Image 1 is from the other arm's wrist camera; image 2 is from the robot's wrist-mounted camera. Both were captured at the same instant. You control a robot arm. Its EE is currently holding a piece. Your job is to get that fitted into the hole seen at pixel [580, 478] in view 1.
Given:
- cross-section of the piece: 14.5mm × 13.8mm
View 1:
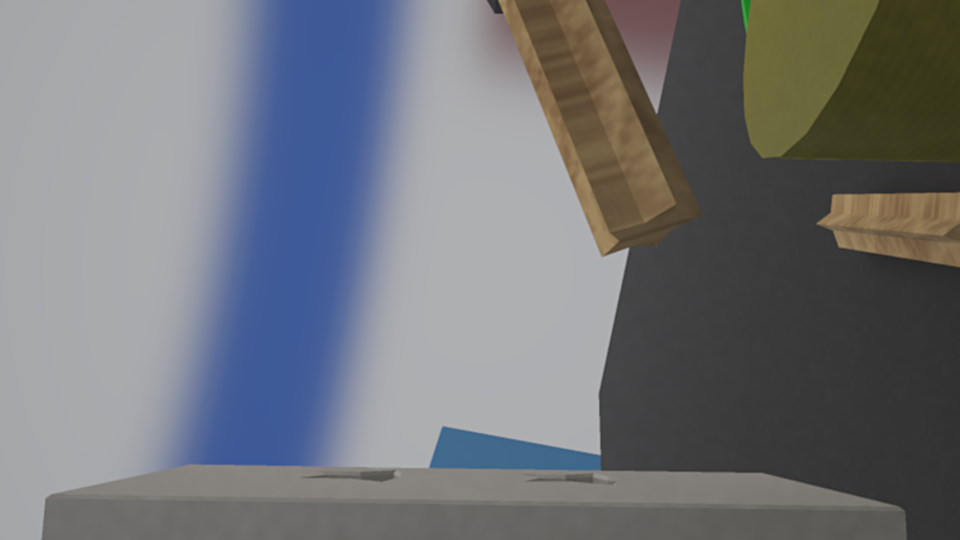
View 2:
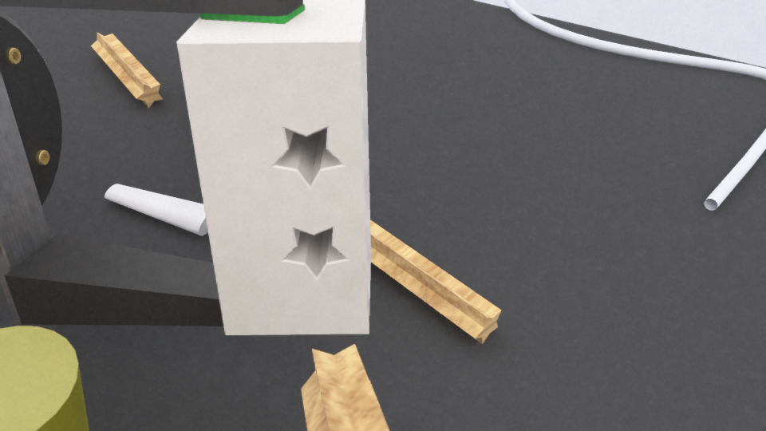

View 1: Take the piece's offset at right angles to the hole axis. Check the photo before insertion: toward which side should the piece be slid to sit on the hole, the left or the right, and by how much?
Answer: The left, 8.8 mm
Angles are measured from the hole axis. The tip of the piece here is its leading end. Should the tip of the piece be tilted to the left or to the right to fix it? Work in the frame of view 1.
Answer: The tip should be tilted to the left.
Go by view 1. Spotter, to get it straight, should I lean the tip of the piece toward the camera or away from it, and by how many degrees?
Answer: Away from the camera, 8°
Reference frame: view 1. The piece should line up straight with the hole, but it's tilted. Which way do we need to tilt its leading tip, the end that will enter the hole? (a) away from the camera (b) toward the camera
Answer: a
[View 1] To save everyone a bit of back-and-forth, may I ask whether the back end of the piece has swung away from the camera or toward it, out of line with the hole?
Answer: Away
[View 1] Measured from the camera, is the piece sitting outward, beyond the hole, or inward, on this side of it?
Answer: Outward
